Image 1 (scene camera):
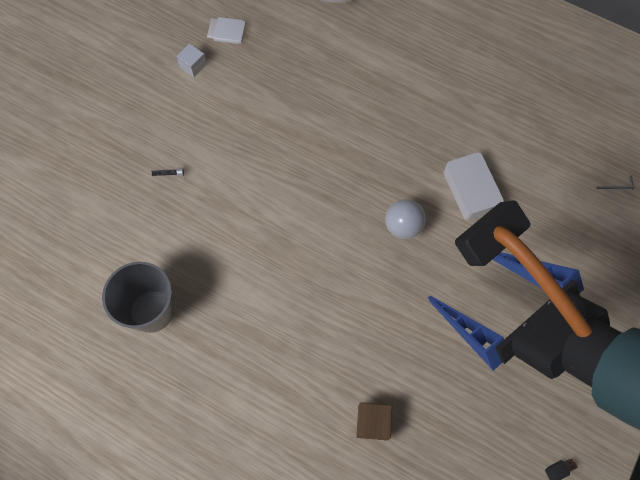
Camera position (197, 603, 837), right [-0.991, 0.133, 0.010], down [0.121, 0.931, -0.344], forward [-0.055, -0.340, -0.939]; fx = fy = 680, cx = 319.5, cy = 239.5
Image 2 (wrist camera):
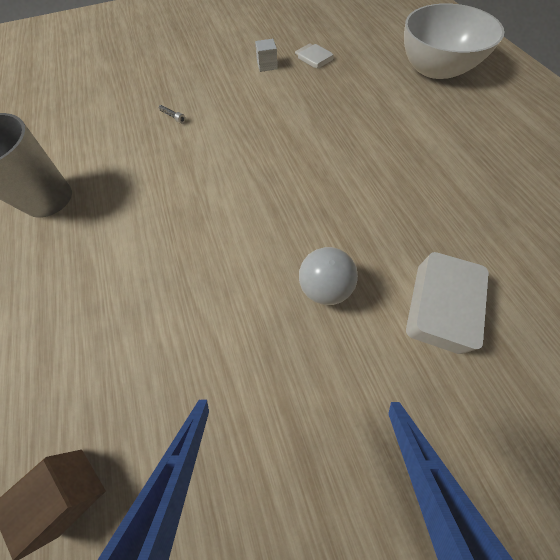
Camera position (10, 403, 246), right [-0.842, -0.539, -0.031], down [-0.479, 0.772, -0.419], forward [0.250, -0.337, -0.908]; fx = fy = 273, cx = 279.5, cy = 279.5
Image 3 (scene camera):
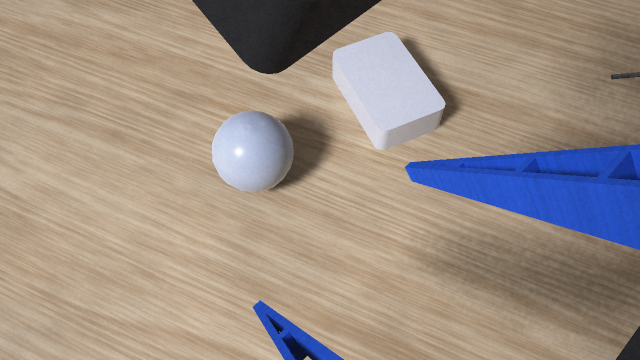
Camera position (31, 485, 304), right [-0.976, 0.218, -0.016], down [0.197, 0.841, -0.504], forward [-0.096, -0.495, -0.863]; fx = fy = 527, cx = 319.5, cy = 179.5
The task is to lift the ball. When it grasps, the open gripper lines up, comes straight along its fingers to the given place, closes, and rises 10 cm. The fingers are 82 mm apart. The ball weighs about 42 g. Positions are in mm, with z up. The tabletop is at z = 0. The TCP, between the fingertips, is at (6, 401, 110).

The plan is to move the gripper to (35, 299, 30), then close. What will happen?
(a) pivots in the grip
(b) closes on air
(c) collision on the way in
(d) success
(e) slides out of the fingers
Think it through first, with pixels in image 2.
Open fingertips: (280, 278) and (375, 278)
Their height above the table: 30 mm
Way in: clear.
The fingers overlap it by 19 mm from their tips.
Width at the pads: 48 mm
Once gripped, the pads press on it about 20° from head-on.
Weight: about 42 g
Center of mass: (327, 276)
The pads can hold that.
Answer: d

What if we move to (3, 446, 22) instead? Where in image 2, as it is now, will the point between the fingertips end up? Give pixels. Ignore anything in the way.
(264, 469)

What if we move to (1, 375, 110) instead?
(336, 363)

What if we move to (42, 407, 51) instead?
(245, 383)

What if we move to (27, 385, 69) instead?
(280, 362)
